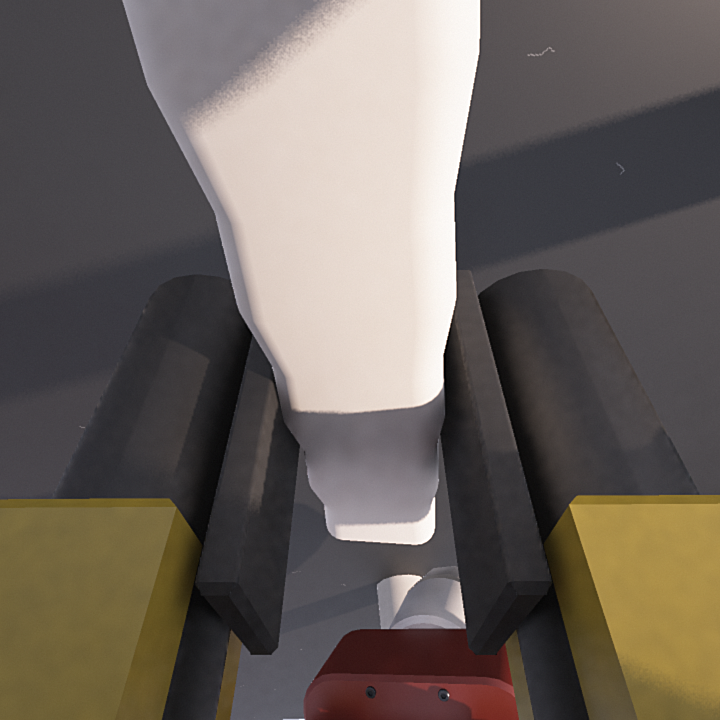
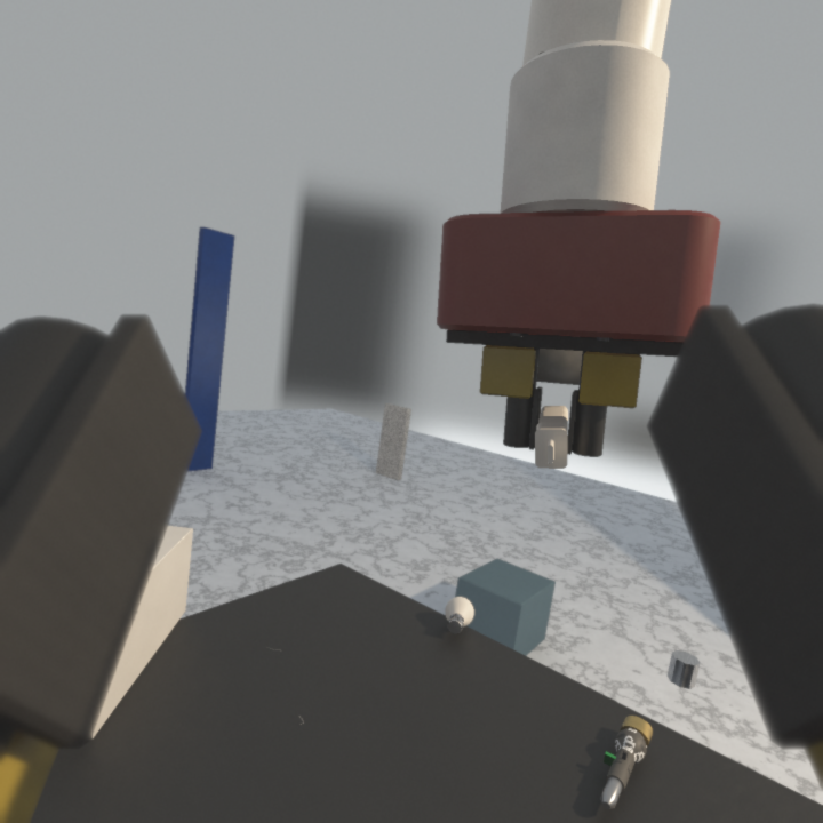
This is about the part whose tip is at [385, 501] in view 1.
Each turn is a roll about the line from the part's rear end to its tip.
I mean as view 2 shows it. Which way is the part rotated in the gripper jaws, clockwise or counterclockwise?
counterclockwise
